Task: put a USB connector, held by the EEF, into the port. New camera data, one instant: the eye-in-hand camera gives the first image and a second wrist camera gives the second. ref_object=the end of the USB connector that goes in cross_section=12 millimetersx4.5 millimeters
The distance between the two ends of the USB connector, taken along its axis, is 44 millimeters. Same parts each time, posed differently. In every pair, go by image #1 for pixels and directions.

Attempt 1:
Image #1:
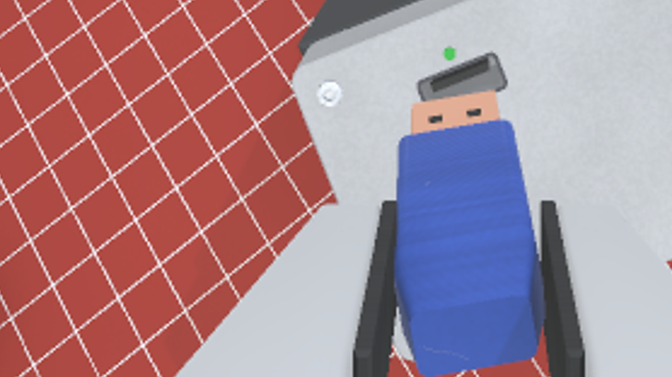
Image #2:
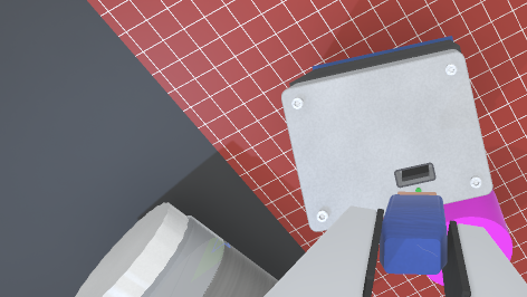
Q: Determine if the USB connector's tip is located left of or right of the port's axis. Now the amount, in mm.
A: 1 mm left

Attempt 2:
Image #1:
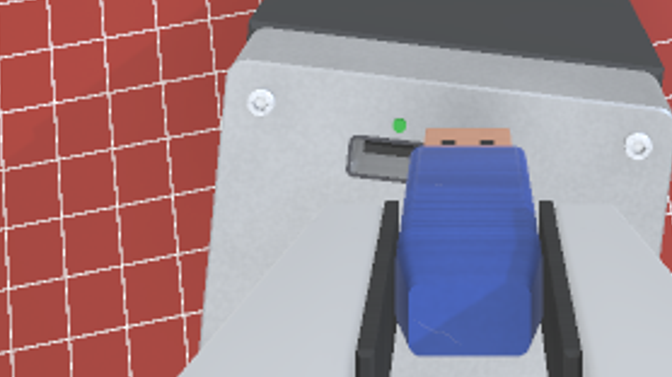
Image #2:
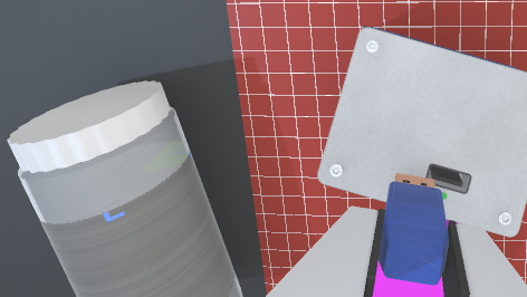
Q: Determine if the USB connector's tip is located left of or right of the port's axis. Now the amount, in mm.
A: 10 mm right
